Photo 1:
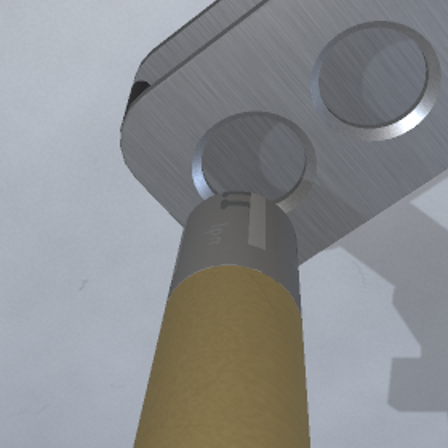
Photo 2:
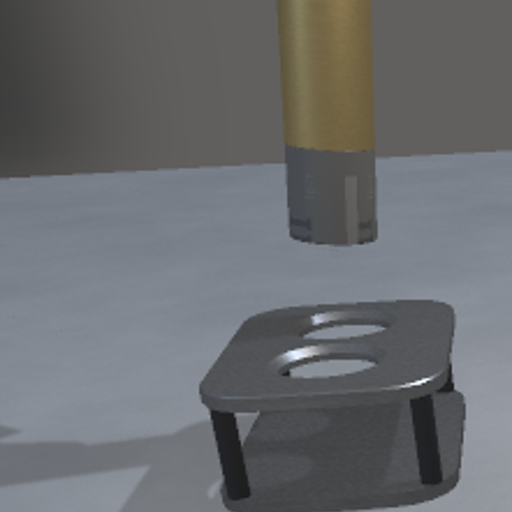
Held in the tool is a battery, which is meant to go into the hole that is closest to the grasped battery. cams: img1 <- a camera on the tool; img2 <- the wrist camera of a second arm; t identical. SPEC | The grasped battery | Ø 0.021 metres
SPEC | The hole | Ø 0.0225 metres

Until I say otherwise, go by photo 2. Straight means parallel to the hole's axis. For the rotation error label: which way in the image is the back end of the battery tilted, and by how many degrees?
Right, 6°

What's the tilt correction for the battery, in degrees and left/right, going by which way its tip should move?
6° right

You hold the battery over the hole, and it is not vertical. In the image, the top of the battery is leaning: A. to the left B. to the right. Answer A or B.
B

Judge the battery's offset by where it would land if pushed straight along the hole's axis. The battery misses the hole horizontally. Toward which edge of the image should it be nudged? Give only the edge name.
left

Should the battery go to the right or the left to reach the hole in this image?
The left

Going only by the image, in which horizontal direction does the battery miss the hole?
Rightward

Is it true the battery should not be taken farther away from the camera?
Yes

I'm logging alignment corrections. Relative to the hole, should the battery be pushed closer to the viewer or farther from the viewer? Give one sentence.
It should be pushed closer to the viewer.
